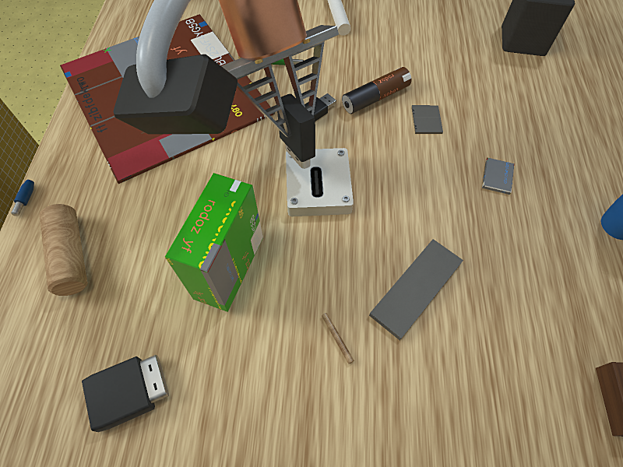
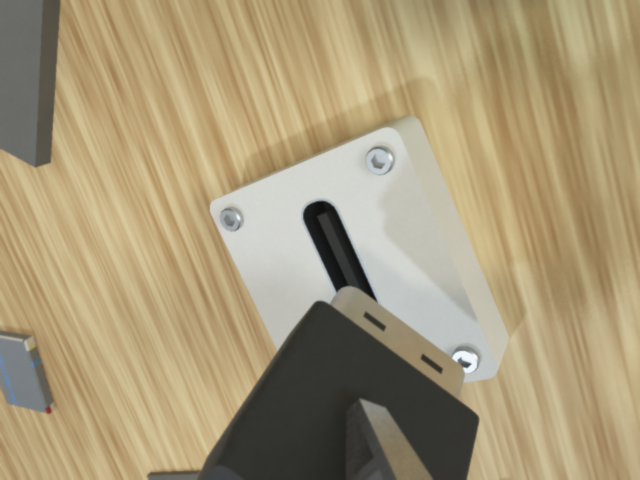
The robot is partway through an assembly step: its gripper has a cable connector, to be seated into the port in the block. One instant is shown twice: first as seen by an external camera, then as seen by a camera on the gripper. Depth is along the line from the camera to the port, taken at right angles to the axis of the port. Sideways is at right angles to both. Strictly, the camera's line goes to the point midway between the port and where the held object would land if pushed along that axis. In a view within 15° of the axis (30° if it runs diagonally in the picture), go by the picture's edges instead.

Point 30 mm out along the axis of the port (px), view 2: (272, 328)
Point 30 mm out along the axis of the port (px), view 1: (317, 157)
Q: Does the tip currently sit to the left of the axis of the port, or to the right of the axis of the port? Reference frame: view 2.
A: Right
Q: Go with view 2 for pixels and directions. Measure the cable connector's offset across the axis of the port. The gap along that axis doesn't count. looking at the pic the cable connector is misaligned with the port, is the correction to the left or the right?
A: to the left
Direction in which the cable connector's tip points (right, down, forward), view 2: [0.36, -0.48, 0.80]
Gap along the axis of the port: 15.5 mm
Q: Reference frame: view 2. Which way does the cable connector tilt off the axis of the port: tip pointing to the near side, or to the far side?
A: Near side
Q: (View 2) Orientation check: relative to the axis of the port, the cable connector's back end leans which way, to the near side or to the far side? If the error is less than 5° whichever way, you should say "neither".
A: neither
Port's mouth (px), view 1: (316, 181)
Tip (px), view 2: (398, 337)
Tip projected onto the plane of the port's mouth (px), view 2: (422, 301)
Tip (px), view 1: (297, 157)
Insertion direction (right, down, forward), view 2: [0.43, -0.35, 0.83]
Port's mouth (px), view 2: (341, 263)
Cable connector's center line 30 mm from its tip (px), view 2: (345, 461)
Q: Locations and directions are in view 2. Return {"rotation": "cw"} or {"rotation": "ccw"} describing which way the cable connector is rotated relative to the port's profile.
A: {"rotation": "ccw"}
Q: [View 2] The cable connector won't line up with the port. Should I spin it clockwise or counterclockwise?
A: Spin it 29.3° clockwise.
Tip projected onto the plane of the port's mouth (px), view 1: (298, 169)
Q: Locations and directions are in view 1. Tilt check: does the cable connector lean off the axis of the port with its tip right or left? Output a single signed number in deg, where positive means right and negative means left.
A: 0.7
